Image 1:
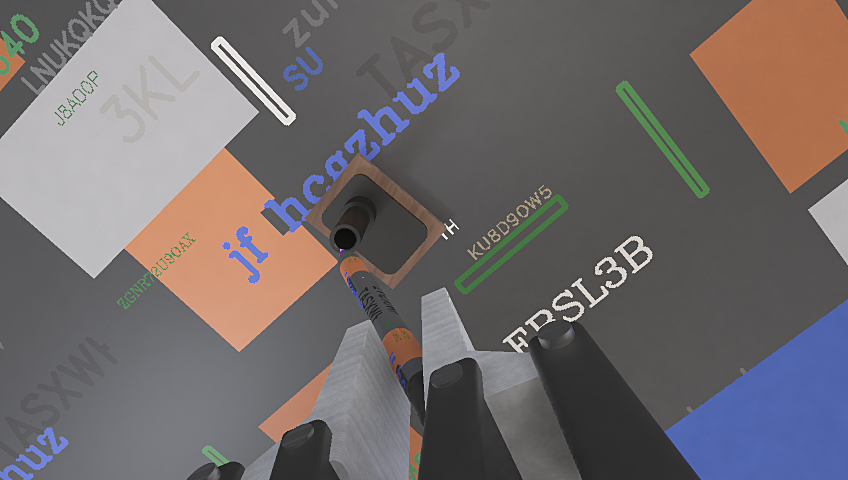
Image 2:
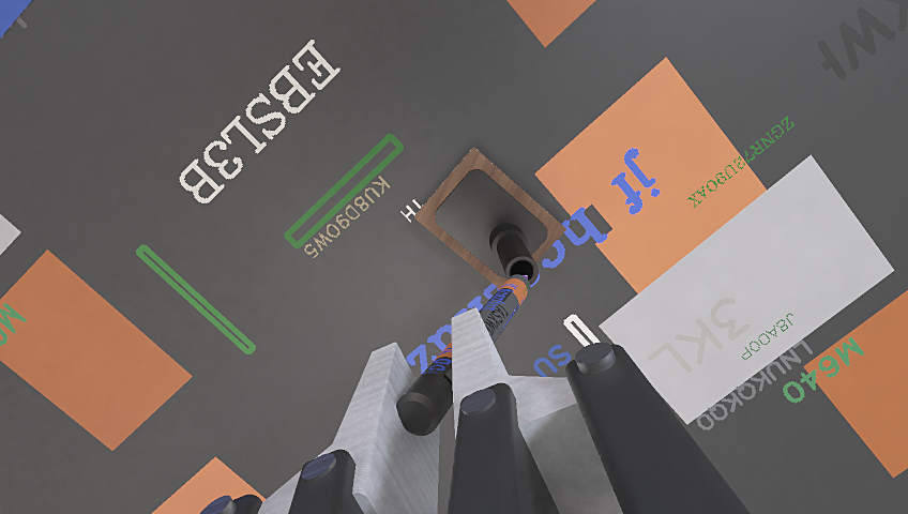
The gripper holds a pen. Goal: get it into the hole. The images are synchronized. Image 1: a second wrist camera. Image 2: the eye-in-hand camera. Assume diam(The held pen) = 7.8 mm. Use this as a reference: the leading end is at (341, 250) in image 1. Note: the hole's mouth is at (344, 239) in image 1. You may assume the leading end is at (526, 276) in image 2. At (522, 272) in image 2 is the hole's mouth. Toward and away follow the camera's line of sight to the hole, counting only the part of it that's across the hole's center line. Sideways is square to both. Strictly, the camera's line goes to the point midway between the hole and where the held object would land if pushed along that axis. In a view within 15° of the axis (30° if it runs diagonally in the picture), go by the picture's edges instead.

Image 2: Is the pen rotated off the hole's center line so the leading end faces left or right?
right
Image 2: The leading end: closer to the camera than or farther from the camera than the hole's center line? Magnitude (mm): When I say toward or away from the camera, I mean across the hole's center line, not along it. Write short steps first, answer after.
Image 2: leading end at (526, 276), hole at (522, 272)
Image 1: leading end at (341, 250), hole at (344, 239)
Let g be the gap along the axis, d the offset away from image 2's camera, and s the offset to the right in image 2
s ≈ 0.6 mm
In image 2 it looks 1.8 mm out along the axis: 0.31 g + 0.95 d - 0.01 s = 1.8
In image 1 it looks 3.9 mm out along the axis: 0.29 g - 0.52 d + 0.8 s = 3.9
Solving: g = 9.6 mm, d = -1.2 mm
Final answer: 1.2 mm closer
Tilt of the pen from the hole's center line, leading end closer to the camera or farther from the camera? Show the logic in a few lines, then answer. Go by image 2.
Leading end at (526, 276)
50 mm back along its center line: (490, 321)
If it were straight, that would be at (554, 333)
The difference has a component of 33.9 px closer to the camera
At about 3.72 px/mm, that's 33.9 / 3.72 = 9.1 mm
Its tail end leans asin(9.1 / 50) = 10° that way, so its leading end points farther from the camera
Final answer: farther
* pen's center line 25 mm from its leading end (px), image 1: (355, 273)
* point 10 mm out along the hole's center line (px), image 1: (340, 246)
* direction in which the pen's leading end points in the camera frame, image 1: [-0.33, -0.28, 0.90]
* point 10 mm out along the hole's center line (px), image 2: (526, 280)
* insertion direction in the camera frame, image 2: [-0.01, -0.25, 0.97]
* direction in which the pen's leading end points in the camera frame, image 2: [0.31, -0.20, 0.93]
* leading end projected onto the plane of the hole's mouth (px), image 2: (522, 268)
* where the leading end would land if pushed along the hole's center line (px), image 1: (344, 243)
